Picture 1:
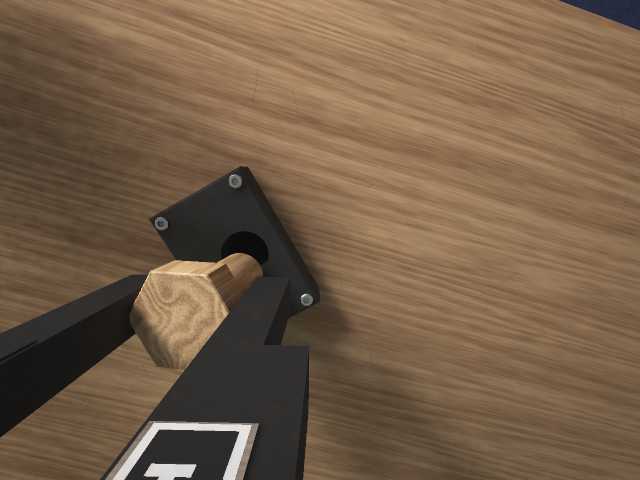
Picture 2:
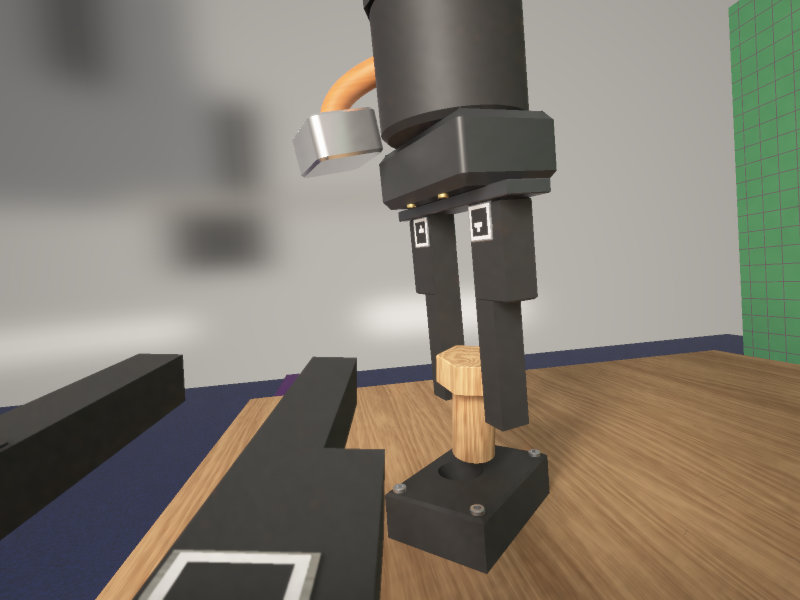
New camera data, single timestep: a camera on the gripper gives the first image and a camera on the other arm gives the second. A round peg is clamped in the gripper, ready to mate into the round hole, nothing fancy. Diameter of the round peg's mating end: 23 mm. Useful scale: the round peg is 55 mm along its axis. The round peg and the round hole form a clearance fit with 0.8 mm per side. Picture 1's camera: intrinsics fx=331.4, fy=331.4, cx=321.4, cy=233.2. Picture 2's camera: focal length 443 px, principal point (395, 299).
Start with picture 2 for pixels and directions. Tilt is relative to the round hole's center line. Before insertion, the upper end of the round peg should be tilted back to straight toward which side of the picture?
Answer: Left
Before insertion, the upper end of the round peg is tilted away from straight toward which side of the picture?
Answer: Right
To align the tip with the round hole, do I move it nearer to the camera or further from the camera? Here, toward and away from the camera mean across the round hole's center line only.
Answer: Nearer
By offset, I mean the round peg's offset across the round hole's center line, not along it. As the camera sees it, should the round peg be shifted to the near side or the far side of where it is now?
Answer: the near side
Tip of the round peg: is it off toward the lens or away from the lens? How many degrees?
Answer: Away from the lens, 9°
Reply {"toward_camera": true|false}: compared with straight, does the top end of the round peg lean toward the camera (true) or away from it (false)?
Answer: {"toward_camera": true}
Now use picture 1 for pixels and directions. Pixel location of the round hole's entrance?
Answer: (244, 254)
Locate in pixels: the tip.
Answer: (240, 275)
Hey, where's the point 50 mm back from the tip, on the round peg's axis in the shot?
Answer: (188, 316)
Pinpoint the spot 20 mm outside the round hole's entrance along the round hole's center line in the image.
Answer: (236, 265)
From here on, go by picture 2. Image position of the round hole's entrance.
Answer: (460, 470)
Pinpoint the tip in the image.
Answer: (473, 451)
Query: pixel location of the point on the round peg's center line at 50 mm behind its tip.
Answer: (474, 365)
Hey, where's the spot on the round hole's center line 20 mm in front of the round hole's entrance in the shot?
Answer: (458, 434)
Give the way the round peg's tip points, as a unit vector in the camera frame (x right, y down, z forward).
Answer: [0.02, 0.98, 0.20]
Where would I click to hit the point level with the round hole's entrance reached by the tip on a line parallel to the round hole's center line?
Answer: (474, 467)
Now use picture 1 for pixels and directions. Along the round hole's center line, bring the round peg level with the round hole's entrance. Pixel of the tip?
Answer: (244, 270)
